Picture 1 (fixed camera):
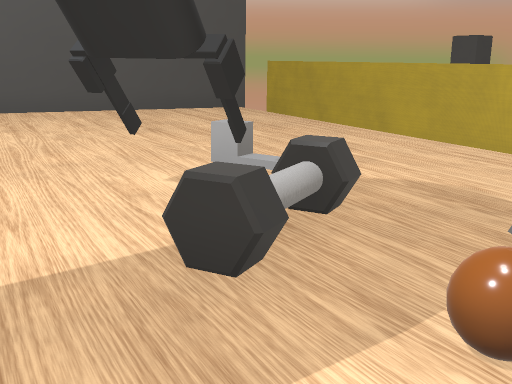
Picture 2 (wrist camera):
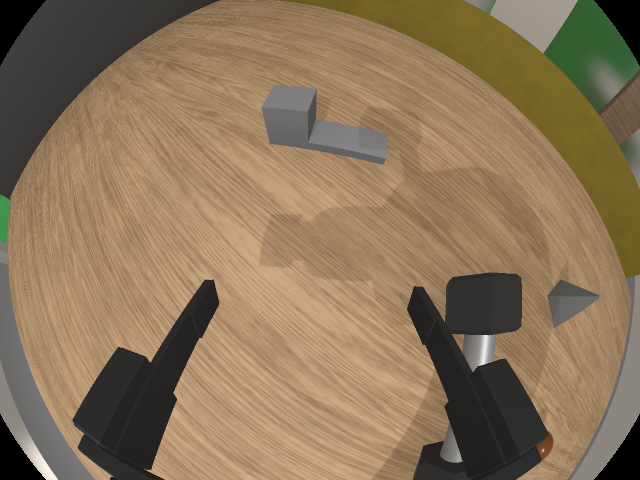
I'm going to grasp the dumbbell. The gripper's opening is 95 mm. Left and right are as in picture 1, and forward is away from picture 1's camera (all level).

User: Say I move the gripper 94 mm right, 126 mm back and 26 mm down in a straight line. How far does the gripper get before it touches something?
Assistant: About 51 mm
